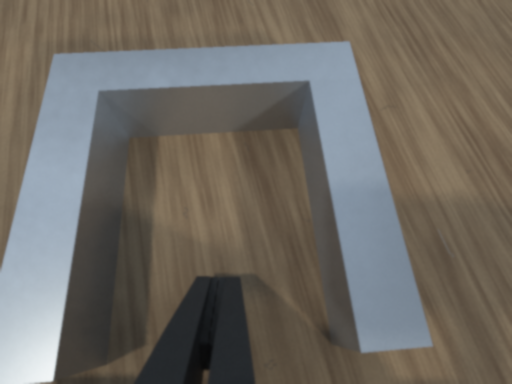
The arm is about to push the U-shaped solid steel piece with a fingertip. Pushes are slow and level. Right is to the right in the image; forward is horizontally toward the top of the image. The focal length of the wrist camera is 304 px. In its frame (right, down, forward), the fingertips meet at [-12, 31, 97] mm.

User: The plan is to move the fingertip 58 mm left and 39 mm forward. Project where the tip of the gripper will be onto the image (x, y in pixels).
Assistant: [64, 177]

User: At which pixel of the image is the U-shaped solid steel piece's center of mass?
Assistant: [211, 162]

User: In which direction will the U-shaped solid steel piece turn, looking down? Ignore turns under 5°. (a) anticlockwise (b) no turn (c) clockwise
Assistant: c

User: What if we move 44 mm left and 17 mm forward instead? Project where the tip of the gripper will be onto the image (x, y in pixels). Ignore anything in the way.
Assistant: [91, 236]

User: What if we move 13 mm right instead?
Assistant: [258, 288]

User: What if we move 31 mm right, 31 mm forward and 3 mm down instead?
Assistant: [309, 202]
